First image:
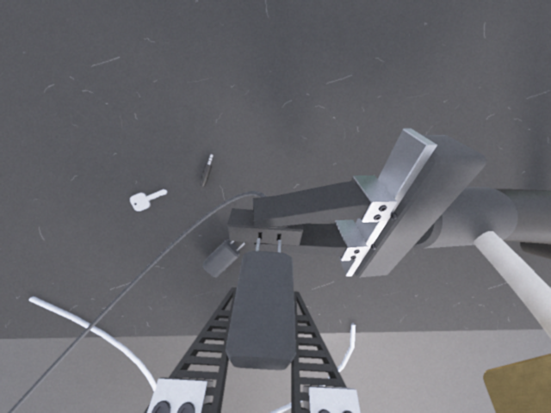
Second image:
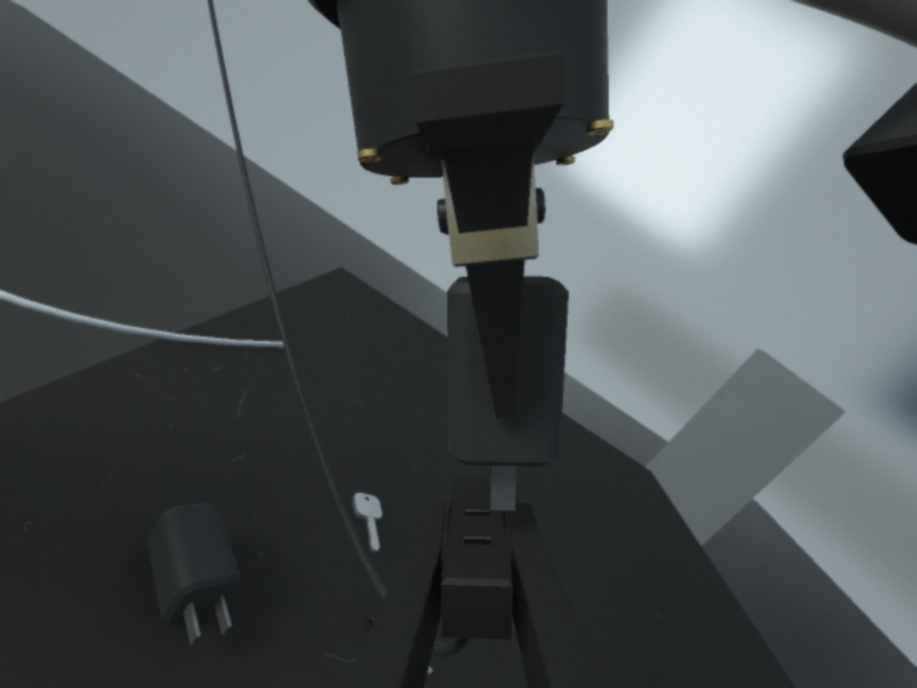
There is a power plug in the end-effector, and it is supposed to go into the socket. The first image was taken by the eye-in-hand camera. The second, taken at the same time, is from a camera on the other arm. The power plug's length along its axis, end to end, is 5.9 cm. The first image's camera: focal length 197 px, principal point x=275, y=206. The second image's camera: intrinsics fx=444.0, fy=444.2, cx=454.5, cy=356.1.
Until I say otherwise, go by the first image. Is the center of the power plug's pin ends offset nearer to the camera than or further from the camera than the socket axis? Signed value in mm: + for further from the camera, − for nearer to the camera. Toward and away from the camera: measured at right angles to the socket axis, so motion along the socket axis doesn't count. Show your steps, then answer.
The first image: tip at x=269, y=241, socket at x=269, y=236
The second image: tip at x=501, y=496, socket at x=477, y=525
Let g be the gap along the axis, d the offset away from the first image's camera, and s the offset to the right in the first image
s ≈ 0.0 mm
In the first image it looks 3.2 mm out along the axis: 0.78 g + 0.63 d = 3.2
In the second image it looks 6.5 mm across the axis (right is positive): -1.0 d = 6.5
Solving: g = 9.4 mm, d = -6.5 mm
Answer: -6.5
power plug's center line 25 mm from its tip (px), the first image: x=266, y=280
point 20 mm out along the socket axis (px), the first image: x=267, y=263
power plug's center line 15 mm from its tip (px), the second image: x=502, y=446
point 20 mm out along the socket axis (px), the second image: x=477, y=461
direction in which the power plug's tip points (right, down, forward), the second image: [0.01, 0.97, 0.24]
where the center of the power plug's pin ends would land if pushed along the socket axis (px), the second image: x=500, y=526
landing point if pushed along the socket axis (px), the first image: x=269, y=230
